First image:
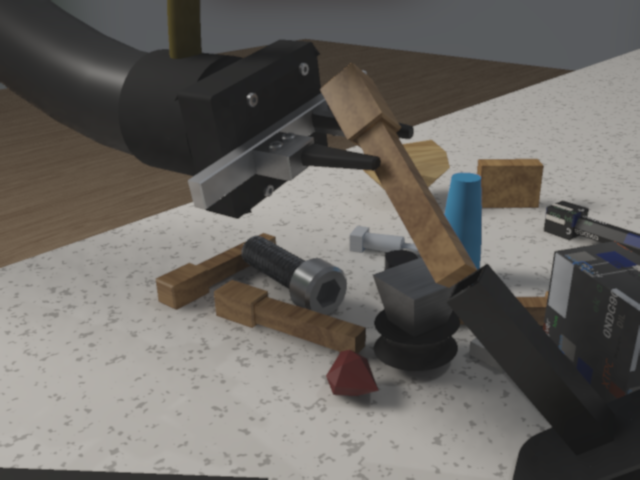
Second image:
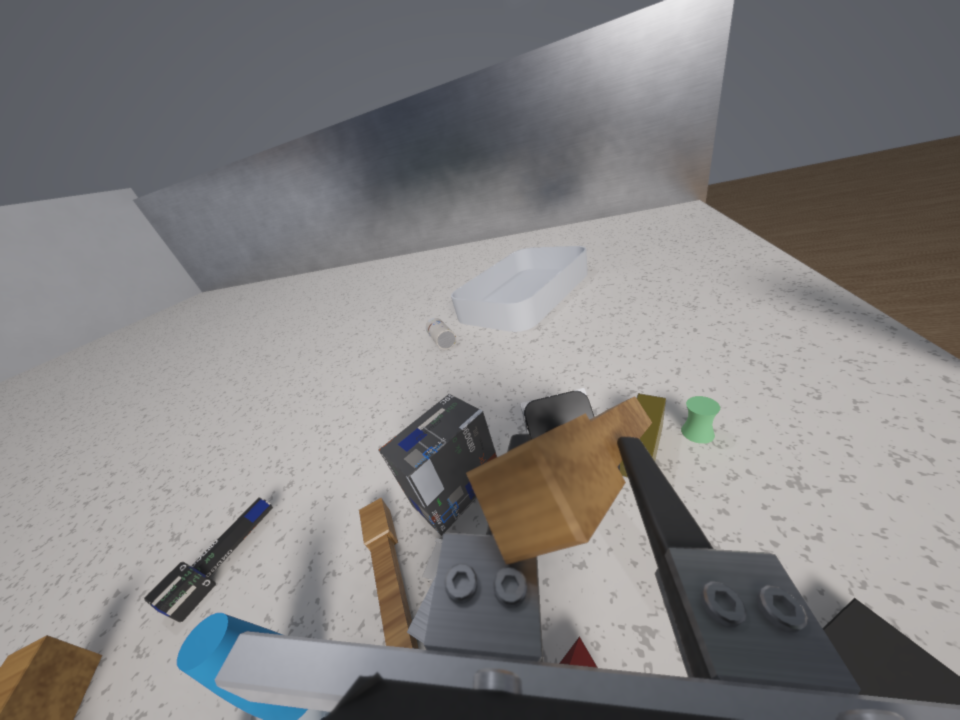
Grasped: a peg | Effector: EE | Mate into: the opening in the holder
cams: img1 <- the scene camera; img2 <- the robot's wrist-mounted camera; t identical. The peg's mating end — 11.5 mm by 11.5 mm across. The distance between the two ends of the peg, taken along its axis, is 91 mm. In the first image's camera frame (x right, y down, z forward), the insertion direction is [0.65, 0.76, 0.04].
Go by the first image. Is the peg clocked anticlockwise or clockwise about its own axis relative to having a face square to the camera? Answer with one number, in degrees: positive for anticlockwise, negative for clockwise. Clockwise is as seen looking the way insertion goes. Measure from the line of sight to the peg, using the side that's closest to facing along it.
-14
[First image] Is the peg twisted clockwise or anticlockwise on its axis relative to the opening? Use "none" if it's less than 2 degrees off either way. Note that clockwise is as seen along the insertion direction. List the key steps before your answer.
Across its tip, its midline runs from [442, 285] to [471, 266]
Matched to the opening, that would run from [444, 285] to [469, 266]
So it's rolled about 14° anticlockwise
=> anticlockwise
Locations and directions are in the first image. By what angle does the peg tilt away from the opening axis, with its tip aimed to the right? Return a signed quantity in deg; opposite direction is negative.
-10
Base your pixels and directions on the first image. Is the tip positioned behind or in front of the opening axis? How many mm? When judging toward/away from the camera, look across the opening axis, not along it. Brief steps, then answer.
The first image: tip at [456, 276], opening at [466, 282]
The second image: tip at [629, 415], opening at [585, 445]
Let g be the gap along the axis, d the offset away from the first image's camera, and s the offset to the right in the first image
s ≈ -1.3 mm
In the first image it looks 3.5 mm out along the axis: 0.97 g + 0.23 d = 3.5
In the second image it looks -14.7 mm across the axis (down is positive): 0.78 d - 0.63 s = -14.7
Solving: g = 8.3 mm, d = -19.9 mm
=> 19.9 mm in front
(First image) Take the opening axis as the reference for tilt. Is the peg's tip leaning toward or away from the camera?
It's leaning toward the camera.
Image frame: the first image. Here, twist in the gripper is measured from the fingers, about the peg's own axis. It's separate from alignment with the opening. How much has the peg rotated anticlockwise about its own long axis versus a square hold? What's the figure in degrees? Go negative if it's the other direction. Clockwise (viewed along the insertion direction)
+32
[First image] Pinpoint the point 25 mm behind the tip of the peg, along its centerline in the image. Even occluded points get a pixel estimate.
[422, 216]
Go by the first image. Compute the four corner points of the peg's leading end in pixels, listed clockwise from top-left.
[436, 282], [465, 263], [477, 269], [449, 287]
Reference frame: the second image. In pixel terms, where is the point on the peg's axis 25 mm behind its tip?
[614, 427]
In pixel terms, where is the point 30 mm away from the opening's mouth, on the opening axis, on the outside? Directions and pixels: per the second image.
[605, 449]
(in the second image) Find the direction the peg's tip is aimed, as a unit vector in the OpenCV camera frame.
[0.58, -0.02, 0.81]
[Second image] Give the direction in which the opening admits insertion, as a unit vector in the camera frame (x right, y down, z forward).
[0.10, 0.22, 0.97]
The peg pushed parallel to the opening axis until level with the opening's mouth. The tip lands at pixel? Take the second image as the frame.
[622, 416]
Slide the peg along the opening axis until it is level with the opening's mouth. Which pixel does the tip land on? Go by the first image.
[472, 295]
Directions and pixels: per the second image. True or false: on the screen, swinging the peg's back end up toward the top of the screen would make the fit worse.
False
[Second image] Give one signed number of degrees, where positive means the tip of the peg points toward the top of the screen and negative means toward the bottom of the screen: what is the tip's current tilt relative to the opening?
11
